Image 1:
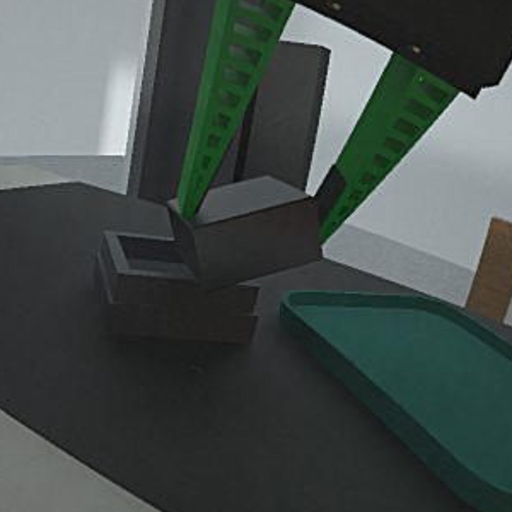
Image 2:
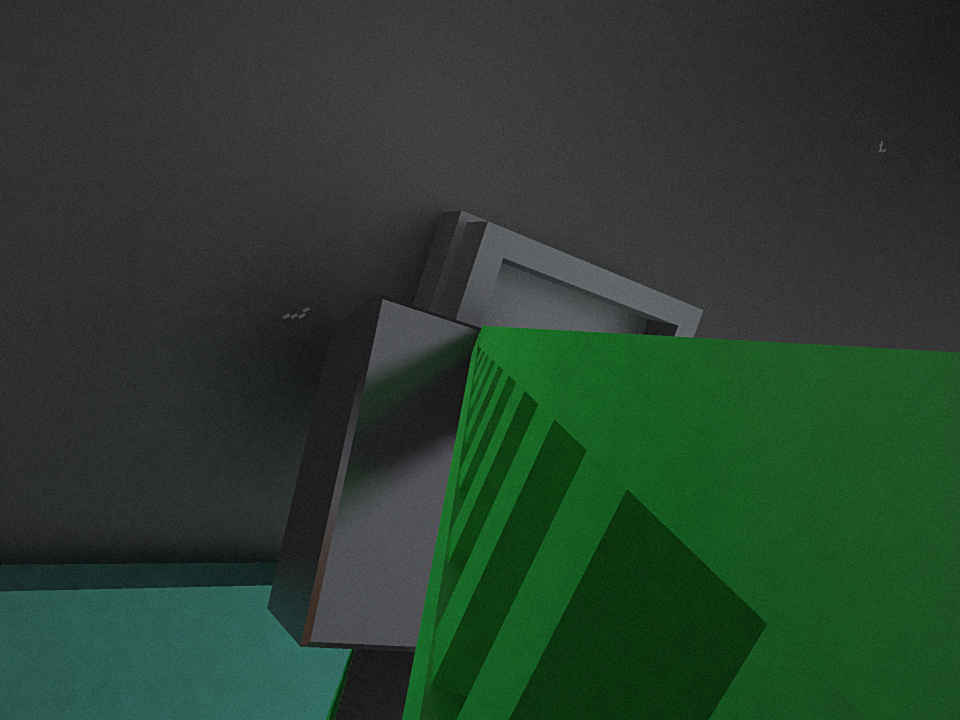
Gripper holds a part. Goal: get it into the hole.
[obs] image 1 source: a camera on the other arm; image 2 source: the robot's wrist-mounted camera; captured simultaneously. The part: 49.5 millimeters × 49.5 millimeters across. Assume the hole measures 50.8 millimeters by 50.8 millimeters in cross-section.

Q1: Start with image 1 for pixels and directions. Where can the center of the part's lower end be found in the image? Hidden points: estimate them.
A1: (245, 257)

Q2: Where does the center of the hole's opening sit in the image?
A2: (175, 255)

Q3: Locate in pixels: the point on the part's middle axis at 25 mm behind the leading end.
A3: (235, 200)

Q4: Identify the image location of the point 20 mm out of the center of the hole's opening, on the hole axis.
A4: (183, 214)

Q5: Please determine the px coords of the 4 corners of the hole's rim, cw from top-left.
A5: (116, 234), (212, 245), (243, 280), (130, 269)

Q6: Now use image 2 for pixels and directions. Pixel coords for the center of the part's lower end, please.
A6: (426, 482)

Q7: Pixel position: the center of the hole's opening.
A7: (561, 397)

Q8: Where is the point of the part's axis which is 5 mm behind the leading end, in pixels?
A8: (437, 482)

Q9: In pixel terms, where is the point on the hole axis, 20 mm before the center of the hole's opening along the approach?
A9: (610, 423)

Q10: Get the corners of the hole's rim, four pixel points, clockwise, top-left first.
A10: (503, 257), (678, 325), (609, 514), (428, 479)

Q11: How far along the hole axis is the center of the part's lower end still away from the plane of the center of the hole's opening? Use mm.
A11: 12.4 mm

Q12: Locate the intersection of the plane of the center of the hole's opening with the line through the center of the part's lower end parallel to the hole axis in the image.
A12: (409, 459)

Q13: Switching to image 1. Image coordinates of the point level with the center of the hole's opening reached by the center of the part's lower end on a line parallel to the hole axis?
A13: (239, 284)

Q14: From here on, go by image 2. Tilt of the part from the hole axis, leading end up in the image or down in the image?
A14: Down

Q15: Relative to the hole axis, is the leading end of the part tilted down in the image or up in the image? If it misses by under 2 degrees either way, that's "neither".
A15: Down

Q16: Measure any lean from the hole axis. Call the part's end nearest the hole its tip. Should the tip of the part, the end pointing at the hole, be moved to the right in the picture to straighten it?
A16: Yes

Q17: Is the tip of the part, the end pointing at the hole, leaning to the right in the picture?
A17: No

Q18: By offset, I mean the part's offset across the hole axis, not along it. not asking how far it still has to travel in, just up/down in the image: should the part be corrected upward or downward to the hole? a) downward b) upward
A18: b

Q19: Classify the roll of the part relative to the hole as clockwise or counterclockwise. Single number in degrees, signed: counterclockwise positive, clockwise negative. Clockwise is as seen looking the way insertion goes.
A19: 0

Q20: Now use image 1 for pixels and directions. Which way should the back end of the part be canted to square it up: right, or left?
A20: It should be canted right.

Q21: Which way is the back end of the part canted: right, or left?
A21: It's canted left.
